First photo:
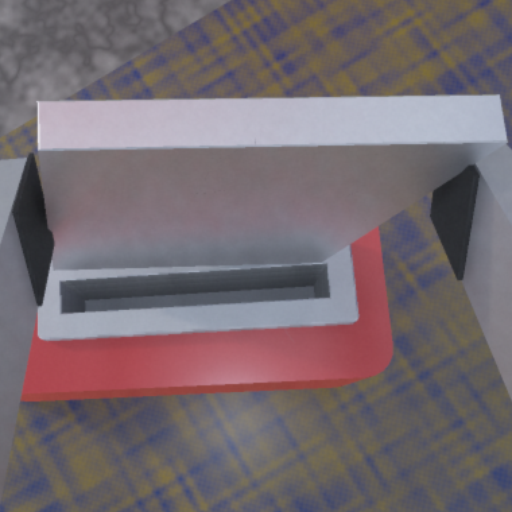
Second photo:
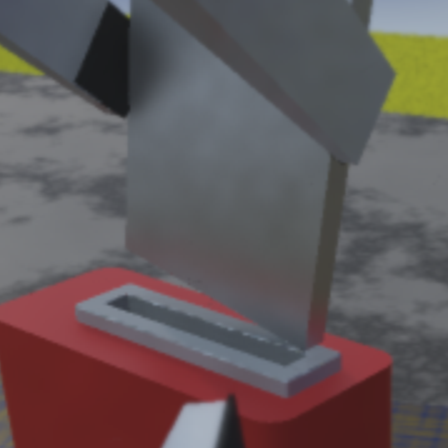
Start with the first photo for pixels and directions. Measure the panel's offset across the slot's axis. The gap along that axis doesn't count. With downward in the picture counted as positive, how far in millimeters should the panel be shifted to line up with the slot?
+6.8 mm

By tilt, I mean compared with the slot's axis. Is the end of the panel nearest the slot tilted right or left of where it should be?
left
